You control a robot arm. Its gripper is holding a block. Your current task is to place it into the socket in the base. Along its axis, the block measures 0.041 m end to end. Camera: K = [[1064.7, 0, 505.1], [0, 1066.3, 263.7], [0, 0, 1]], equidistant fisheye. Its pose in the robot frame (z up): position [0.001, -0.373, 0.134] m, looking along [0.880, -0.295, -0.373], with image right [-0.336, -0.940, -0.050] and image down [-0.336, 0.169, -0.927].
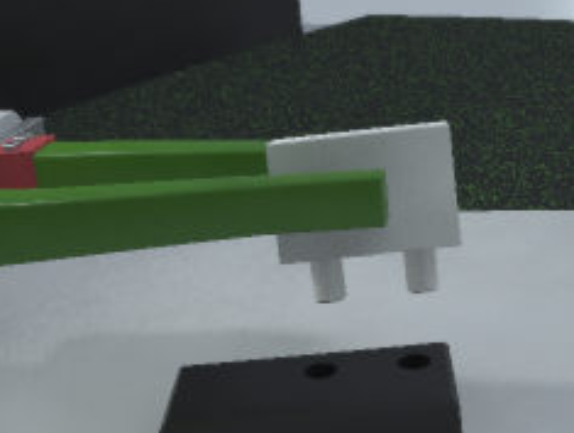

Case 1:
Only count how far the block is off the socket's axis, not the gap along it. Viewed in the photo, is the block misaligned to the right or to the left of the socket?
Right
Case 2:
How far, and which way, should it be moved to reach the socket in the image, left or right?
4 mm left
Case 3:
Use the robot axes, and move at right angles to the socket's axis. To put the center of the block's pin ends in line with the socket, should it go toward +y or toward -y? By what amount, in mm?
+y, 6 mm
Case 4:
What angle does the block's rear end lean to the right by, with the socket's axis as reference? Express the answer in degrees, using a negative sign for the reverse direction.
-1
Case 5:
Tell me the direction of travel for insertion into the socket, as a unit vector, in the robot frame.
[0.00, 0.00, -1.00]
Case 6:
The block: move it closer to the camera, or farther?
Closer
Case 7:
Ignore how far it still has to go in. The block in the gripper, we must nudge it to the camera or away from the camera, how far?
To the camera, 8 mm.
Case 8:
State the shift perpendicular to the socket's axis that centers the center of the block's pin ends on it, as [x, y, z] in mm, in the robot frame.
[-7.1, 5.8, 0.0]
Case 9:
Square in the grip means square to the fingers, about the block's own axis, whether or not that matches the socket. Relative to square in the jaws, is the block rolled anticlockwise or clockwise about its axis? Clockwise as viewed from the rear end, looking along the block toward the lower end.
Anticlockwise
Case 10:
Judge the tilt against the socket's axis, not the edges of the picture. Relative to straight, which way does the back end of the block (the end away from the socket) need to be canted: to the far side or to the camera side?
Camera side
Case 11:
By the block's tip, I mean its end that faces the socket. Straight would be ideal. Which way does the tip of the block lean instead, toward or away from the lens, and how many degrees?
Toward the lens, 12°
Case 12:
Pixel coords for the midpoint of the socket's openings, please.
(367, 366)
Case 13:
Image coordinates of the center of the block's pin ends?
(376, 294)
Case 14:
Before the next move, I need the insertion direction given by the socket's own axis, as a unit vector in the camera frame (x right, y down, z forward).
[0.05, 0.93, 0.37]
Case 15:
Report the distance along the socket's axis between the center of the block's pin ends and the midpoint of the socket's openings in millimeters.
16 mm
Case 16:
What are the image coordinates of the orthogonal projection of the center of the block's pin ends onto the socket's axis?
(360, 309)
